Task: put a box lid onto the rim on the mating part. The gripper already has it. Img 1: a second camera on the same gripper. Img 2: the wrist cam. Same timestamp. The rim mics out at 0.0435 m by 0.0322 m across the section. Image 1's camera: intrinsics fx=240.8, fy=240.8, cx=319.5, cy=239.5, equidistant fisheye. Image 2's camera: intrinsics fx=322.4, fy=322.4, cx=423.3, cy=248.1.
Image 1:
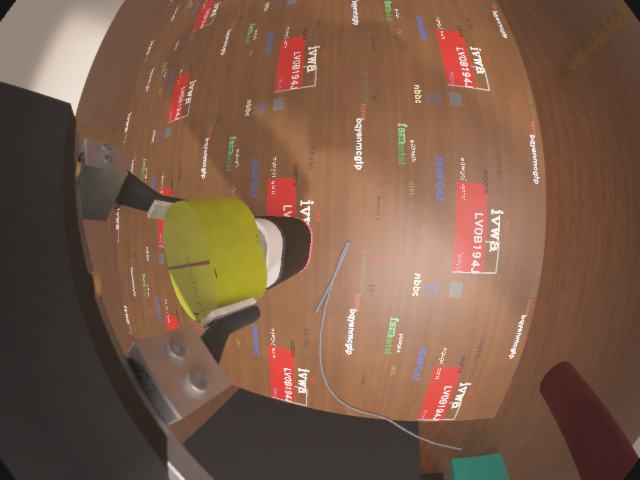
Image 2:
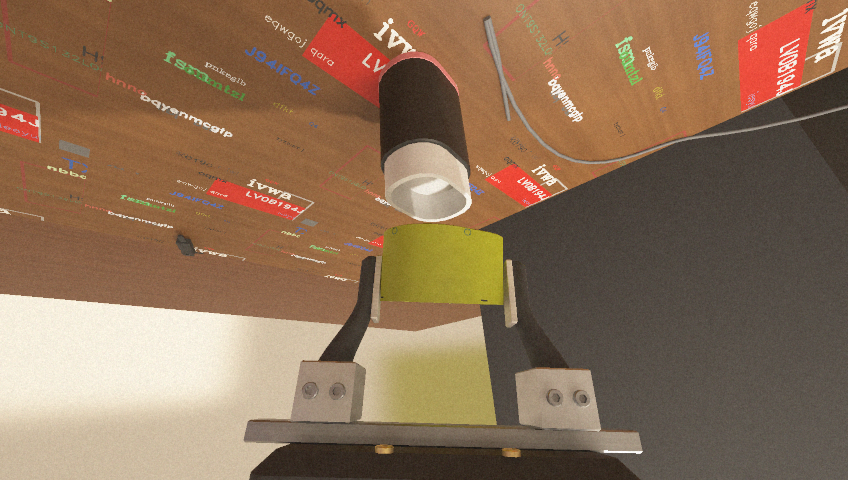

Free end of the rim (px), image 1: [244, 257]
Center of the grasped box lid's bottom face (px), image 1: [234, 251]
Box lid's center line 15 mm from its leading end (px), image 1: [207, 258]
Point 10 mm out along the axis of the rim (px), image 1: [233, 259]
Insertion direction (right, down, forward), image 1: [0.27, -0.07, 0.96]
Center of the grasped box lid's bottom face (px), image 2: [444, 236]
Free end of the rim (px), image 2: [429, 200]
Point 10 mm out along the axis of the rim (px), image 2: [431, 219]
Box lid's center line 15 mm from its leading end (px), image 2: [443, 274]
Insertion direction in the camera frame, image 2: [-0.07, -0.92, 0.40]
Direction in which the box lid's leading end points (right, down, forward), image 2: [0.03, -0.99, 0.17]
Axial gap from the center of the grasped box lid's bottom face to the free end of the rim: 2.5 cm
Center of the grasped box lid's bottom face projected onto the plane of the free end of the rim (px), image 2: [438, 184]
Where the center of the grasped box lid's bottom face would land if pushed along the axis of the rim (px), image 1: [261, 246]
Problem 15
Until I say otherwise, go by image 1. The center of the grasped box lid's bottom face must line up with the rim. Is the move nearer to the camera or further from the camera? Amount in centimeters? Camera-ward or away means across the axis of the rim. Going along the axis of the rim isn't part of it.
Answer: 1.3 cm further
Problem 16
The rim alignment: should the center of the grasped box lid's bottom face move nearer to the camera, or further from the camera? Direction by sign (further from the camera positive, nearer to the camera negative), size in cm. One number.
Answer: +1.3
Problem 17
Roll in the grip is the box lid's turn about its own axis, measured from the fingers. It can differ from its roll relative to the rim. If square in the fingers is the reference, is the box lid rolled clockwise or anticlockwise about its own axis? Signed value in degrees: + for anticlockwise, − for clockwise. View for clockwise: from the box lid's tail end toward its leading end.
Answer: -32
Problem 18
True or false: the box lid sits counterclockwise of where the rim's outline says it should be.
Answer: True.
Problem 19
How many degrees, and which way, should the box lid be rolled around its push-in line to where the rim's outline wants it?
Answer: 20° clockwise.
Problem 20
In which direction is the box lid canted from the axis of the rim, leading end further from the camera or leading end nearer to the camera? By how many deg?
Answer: 15 degrees nearer
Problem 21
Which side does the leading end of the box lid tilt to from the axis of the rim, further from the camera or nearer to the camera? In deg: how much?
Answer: 15 degrees nearer
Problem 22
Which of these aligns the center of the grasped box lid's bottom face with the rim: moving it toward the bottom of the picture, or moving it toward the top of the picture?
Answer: Down
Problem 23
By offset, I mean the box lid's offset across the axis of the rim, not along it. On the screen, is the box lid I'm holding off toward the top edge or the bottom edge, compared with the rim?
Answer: top
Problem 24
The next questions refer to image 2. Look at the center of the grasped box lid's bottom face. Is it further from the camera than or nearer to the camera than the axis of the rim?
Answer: Nearer
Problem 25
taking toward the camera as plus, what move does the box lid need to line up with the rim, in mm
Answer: -13 mm
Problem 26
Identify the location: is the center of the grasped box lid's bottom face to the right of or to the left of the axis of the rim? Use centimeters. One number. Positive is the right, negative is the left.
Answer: +0.5
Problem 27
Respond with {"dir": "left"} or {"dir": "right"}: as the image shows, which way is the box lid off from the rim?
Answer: {"dir": "right"}
